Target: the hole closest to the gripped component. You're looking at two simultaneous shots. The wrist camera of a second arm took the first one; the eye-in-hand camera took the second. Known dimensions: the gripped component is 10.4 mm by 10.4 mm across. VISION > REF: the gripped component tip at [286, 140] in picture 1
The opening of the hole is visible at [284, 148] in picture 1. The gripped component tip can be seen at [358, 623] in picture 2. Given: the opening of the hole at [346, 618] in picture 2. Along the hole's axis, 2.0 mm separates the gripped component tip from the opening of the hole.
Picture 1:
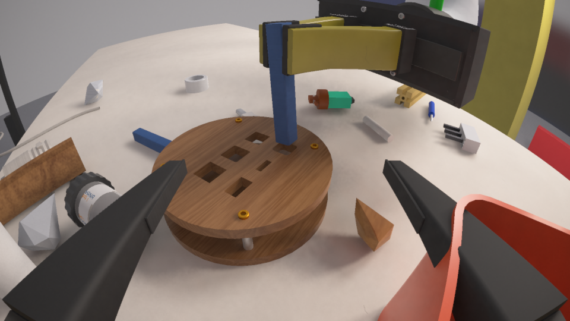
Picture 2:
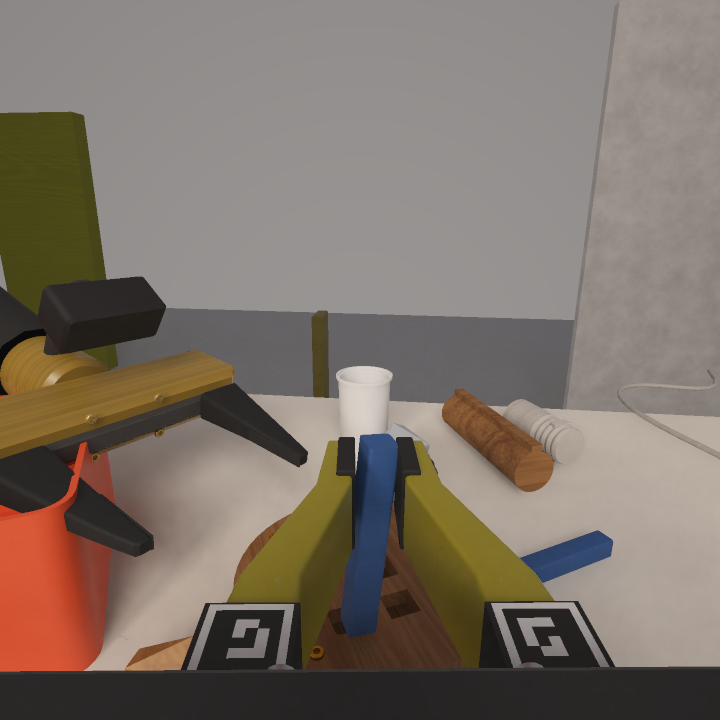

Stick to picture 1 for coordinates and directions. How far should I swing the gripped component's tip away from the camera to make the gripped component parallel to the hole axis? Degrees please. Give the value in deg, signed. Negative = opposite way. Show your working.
If it were straight, the gripped component would be seen about 58° from end-on
It's seen about 62° from end-on
Its upper end leans 62 - 58 = 4° away from the camera, so its tip points towards the camera
Answer: 4

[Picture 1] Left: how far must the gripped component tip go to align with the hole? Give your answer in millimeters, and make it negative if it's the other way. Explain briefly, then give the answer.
Tip at [286, 140], hole at [284, 148]
Gap along the axis ≈ 2.0 mm
Pushed straight in, it lands at [286, 142]
Its miss has a component of 1.8 px right
Scale that way ≈ 1.64 px/mm
Offset = 1.8 / 1.64 = 1.1 mm
Answer: 1.1

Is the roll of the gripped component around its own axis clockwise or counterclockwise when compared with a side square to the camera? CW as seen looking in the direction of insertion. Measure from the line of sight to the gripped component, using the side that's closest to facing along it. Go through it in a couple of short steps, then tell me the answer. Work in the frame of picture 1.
Across its tip, its midline runs from [279, 138] to [293, 142]
Square to the camera, that would run from [278, 140] to [295, 139]
So it's rolled about 36° clockwise
Answer: clockwise

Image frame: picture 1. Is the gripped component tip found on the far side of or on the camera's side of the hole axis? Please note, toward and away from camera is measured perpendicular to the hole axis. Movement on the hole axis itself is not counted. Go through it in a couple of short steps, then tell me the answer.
Picture 1: tip at [286, 140], hole at [284, 148]
Picture 2: tip at [358, 623], hole at [346, 618]
Let g be the gap along the axis, d the offset away from picture 1's camera, and s the offset to the right in picture 1
s ≈ 1.1 mm
In picture 1 it looks 4.8 mm out along the axis: 0.83 g + 0.55 d = 4.8
In picture 2 it looks -1.6 mm out along the axis: 0.72 g - 0.43 d - 0.54 s = -1.6
Solving: g = 2.0 mm, d = 5.7 mm
Answer: far side

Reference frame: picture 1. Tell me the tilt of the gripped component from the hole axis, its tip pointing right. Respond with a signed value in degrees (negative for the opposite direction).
4

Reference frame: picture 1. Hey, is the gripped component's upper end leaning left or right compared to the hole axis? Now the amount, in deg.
left, 4°

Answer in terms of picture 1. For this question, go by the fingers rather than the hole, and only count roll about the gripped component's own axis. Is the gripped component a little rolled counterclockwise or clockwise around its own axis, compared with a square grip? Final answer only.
counterclockwise
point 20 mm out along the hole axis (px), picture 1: [285, 118]
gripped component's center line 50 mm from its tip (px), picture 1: [281, 58]
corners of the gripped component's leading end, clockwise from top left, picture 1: [274, 141], [284, 134], [298, 138], [288, 145]
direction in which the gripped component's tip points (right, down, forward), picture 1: [0.06, 0.84, 0.54]
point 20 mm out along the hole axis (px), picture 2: [346, 572]
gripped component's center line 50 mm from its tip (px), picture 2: [373, 496]
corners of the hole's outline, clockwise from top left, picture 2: [326, 611], [356, 603], [368, 626], [336, 636]
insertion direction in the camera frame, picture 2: [-0.01, 0.96, 0.29]
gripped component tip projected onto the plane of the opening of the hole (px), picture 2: [358, 628]

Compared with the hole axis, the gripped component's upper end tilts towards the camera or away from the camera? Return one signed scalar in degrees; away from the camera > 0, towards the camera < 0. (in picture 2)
1
